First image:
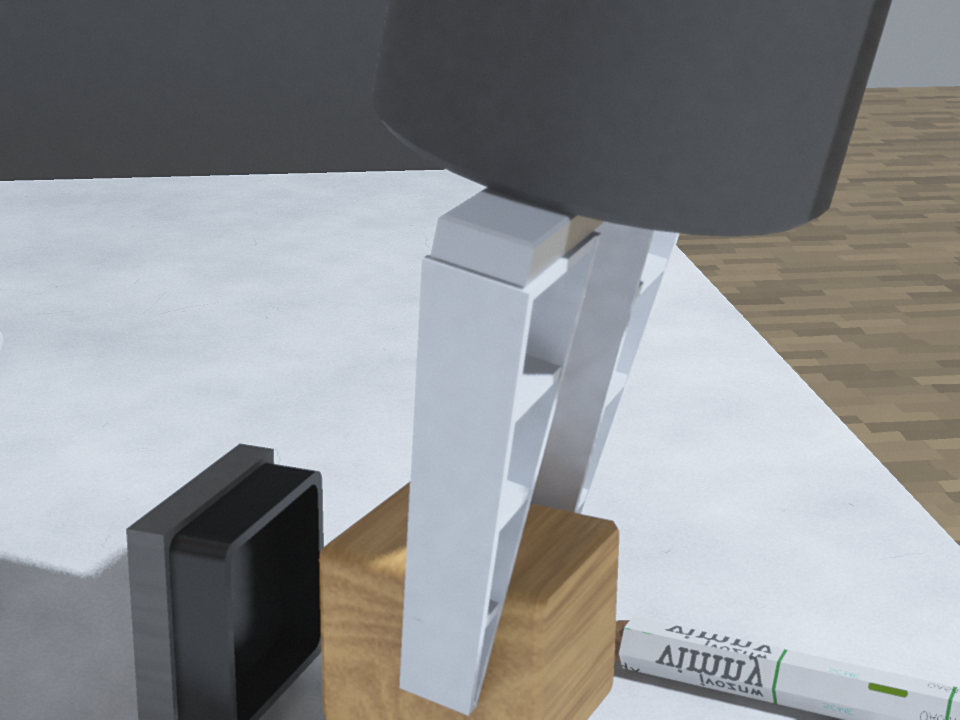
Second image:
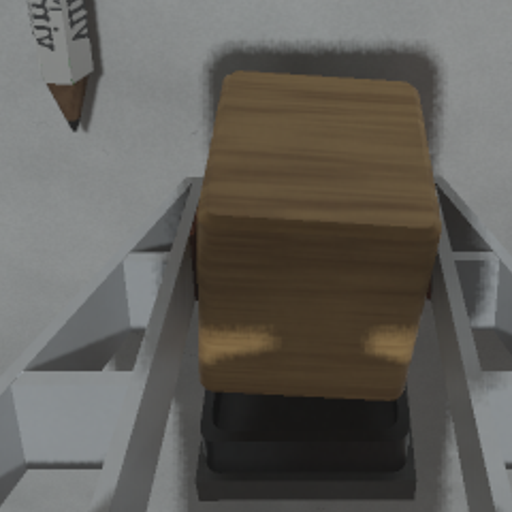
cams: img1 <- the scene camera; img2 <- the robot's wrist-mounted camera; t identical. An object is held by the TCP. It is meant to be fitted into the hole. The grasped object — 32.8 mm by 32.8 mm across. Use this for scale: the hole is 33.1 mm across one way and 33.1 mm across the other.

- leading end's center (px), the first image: (367, 596)
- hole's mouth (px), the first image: (279, 602)
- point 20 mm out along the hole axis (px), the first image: (384, 622)
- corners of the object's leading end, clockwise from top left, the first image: (319, 550), (409, 482), (409, 637), (323, 717)
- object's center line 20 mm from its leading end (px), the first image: (473, 621)
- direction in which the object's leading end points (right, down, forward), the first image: [-0.90, -0.15, 0.41]
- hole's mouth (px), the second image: (306, 340)
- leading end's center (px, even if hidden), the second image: (304, 305)
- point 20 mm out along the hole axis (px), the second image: (303, 272)
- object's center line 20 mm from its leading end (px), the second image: (312, 228)
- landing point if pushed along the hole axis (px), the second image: (306, 362)
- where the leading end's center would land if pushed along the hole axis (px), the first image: (278, 579)
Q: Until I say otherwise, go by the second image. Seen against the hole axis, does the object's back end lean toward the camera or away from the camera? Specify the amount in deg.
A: toward, 0.4 degrees
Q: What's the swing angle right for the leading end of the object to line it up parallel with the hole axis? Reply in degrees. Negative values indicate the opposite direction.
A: 5.3
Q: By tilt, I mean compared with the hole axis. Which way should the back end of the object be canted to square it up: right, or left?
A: It should be canted left.
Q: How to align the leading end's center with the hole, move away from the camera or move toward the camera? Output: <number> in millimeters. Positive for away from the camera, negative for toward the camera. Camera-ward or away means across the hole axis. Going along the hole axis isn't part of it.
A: 4
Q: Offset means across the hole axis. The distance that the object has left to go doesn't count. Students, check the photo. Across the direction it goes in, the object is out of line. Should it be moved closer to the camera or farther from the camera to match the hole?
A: Farther
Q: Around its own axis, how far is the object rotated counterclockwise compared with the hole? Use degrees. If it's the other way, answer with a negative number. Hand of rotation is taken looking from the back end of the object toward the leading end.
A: -0.3
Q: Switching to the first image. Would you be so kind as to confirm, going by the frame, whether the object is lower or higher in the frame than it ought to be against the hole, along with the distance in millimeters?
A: Higher, 4 mm
